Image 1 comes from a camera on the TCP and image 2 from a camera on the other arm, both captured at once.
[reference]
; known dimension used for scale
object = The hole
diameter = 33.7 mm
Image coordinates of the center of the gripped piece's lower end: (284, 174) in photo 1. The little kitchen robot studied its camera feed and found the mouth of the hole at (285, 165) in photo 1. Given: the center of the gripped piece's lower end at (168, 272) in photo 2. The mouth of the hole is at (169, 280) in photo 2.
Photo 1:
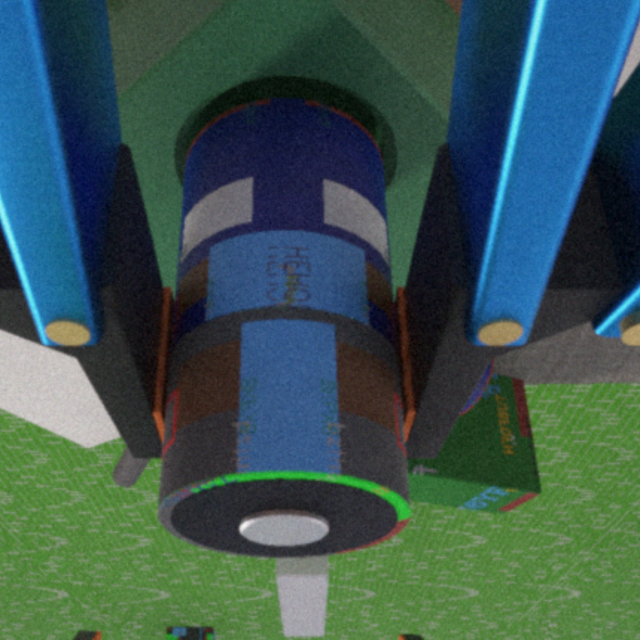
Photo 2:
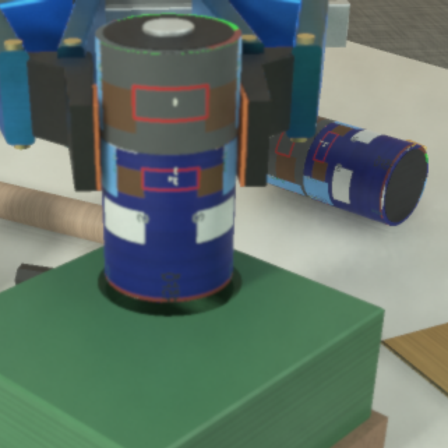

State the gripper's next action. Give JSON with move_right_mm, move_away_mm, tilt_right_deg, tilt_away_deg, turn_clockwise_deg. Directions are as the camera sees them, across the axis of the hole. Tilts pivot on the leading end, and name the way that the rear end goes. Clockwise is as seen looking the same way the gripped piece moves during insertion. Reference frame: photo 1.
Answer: {"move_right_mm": 0.3, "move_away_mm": 0.2, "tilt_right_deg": 0, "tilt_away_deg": 0, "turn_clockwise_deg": 0}
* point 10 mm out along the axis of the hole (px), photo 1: (285, 211)
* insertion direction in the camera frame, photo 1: [0.00, -0.88, 0.48]
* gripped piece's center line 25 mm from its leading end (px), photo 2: (168, 181)
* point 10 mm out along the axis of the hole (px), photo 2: (169, 245)
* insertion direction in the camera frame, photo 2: [0.00, 0.83, 0.55]
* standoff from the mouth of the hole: 2.2 mm
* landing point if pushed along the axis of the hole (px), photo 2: (168, 279)
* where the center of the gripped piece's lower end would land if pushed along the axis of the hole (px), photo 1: (284, 164)
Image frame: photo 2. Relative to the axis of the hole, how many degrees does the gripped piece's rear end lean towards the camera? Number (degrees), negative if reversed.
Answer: 0
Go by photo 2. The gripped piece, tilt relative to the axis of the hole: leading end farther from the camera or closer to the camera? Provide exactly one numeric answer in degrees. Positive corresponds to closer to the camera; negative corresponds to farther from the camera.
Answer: 0
